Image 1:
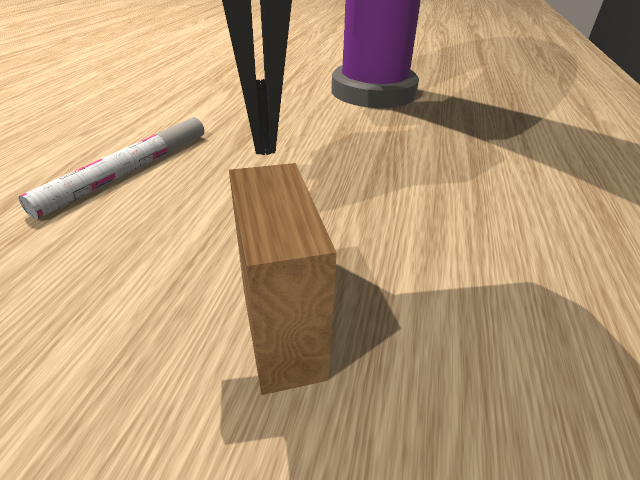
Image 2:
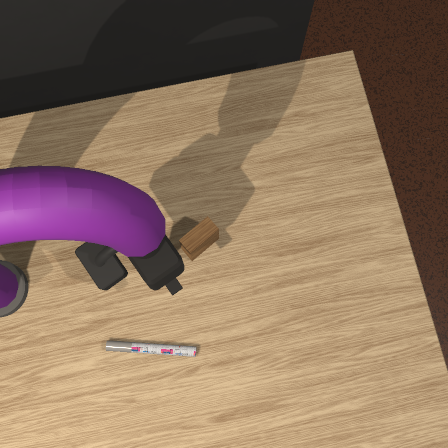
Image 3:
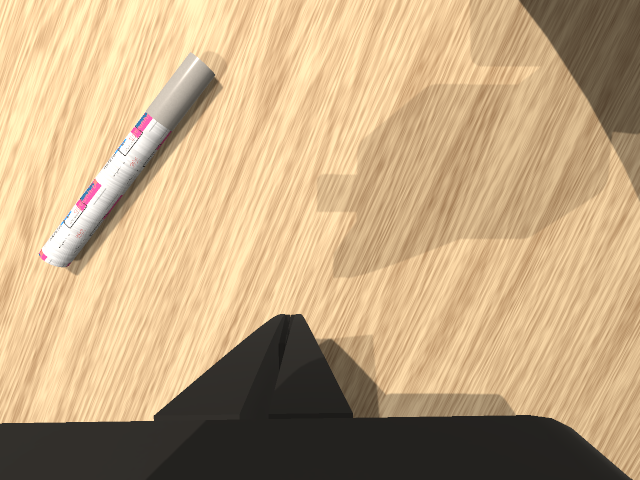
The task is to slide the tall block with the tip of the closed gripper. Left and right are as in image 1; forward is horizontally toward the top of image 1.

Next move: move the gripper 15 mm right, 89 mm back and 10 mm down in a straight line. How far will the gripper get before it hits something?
About 39 mm
